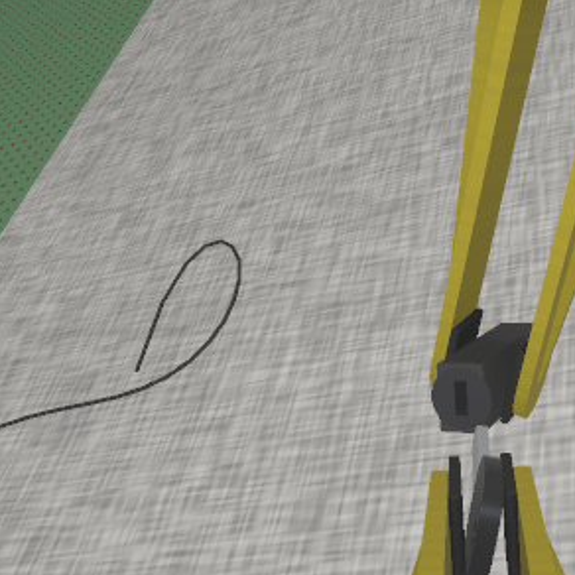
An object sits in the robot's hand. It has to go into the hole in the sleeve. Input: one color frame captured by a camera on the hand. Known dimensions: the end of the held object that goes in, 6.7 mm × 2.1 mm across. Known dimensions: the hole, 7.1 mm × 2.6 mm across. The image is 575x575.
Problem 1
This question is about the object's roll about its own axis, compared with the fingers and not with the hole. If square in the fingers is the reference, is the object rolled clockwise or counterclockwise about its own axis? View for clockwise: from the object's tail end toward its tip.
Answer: Clockwise

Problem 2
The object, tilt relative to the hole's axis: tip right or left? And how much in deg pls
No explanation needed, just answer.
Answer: Left, 20°

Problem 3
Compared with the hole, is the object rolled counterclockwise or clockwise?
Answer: Clockwise

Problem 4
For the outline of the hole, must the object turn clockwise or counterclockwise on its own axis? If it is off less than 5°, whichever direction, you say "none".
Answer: Counterclockwise

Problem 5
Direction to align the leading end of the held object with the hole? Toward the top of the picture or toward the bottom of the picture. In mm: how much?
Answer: Up, 7.4 mm

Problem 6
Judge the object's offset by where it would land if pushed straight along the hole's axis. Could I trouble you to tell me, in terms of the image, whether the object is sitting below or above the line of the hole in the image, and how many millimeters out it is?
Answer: Below, 7.4 mm
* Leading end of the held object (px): [478, 437]
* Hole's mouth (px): [461, 398]
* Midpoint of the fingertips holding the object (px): [482, 502]
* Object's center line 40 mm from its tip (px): [483, 521]
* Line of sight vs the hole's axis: 26°
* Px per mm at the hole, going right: 4.8
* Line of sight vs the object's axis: 19°
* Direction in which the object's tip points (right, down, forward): [-0.04, -0.19, 0.98]

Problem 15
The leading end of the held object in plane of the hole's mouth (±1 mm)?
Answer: Yes
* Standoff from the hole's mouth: 0.6 mm
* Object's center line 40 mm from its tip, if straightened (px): [395, 516]
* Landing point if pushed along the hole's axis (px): [479, 436]
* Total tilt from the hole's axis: 20°
